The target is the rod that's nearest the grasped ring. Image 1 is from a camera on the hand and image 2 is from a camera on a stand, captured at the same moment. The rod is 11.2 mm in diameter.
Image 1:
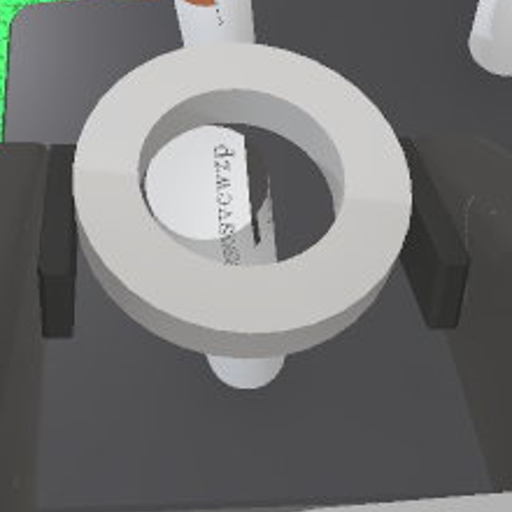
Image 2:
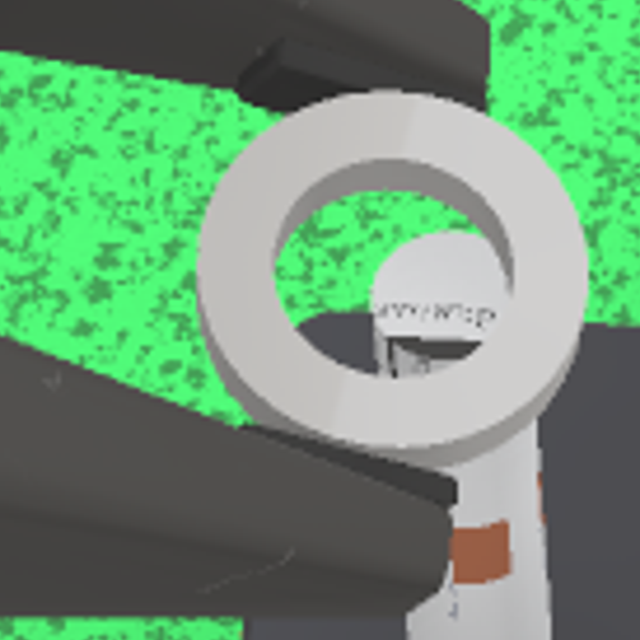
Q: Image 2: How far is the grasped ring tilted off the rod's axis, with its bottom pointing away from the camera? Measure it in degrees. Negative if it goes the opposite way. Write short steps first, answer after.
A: If it were straight, the grasped ring would be seen about 35° from end-on
It's seen about 25° from end-on
Its back end leans 35 - 25 = 10° closer to the camera, so its bottom points farther from the camera
Answer: 10
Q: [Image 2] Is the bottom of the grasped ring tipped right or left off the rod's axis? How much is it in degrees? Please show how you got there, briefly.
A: Bottom at (390, 297)
10 mm back along its center line: (397, 237)
If it were straight, that would be at (381, 215)
The difference has a component of 13.9 px right
At about 14.54 px/mm, that's 13.9 / 14.54 = 1.0 mm
Its back end leans asin(1.0 / 10) = 6° that way, so its bottom points left
Answer: Left, 6°
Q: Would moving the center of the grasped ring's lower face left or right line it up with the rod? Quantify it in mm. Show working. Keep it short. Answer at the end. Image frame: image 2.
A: Bottom at (390, 297), rod at (448, 295)
Gap along the axis ≈ 3.2 mm
Pushed straight on, it lands at (392, 323)
Its miss has a component of 58.5 px left
Scale that way ≈ 14.1 px/mm
Offset = 58.5 / 14.1 = 4.1 mm
Answer: Right, 4.1 mm
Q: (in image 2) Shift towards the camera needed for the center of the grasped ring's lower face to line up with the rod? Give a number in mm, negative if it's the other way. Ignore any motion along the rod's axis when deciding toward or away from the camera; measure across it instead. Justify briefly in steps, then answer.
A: Image 2: bottom at (390, 297), rod at (448, 295)
Image 1: bottom at (235, 203), rod at (206, 180)
Let g be the gap along the axis, d the offset away from image 2's camera, and s the offset to the right in image 2
s ≈ -4.2 mm
In image 2 it looks 0.2 mm out along the axis: 0.57 g + 0.82 d + 0.01 s = 0.2
In image 1 it looks 2.0 mm across the axis (right is positive): -1.0 d - 0.02 s = 2.0
Solving: g = 3.2 mm, d = -1.9 mm
Answer: -1.9
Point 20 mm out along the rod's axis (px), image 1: (179, 68)
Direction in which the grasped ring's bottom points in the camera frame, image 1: [0.00, 0.64, 0.77]
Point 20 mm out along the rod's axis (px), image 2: (433, 129)
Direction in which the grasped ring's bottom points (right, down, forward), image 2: [-0.13, 0.35, 0.93]
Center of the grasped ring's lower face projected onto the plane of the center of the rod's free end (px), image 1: (238, 217)
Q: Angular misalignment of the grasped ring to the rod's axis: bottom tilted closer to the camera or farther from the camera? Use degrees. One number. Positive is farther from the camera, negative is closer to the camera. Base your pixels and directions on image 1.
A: -6
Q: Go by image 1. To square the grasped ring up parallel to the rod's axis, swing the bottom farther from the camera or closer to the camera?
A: Farther
